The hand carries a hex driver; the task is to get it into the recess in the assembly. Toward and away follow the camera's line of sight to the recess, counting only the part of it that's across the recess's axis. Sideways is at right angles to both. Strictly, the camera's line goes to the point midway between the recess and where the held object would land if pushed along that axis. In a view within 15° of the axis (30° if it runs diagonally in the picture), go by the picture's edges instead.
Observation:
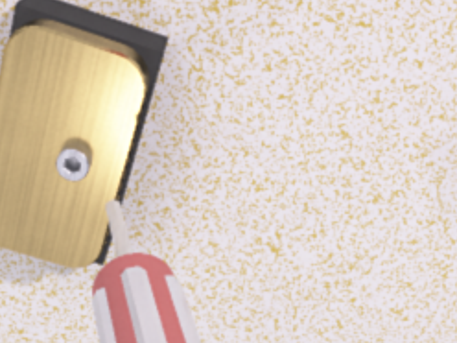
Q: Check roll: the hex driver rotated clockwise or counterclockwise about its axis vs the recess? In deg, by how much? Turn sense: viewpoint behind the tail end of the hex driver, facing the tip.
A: Unclear from this view: probably between 1° clockwise and 33° counterclockwise. I'd look again from closer, or from another side.
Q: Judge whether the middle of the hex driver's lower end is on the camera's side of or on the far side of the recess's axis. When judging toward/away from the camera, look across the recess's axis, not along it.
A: Camera's side
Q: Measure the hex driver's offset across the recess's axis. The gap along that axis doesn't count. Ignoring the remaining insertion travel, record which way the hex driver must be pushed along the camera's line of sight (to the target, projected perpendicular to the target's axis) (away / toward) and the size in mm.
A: Away, 8 mm
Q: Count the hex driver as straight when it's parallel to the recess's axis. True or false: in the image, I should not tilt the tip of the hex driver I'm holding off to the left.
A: True
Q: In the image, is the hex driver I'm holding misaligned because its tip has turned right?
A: No
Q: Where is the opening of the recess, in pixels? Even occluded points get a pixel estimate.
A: (72, 166)
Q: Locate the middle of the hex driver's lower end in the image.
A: (112, 205)
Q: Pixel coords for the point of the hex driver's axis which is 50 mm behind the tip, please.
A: (142, 319)
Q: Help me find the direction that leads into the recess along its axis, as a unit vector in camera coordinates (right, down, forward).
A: [0.04, -0.53, 0.85]
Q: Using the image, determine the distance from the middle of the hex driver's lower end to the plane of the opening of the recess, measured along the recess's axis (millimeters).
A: 29 mm
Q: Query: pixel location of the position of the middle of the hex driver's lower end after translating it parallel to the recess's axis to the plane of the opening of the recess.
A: (128, 164)
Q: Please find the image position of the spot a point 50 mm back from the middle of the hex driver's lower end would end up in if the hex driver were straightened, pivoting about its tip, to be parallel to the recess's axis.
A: (75, 306)
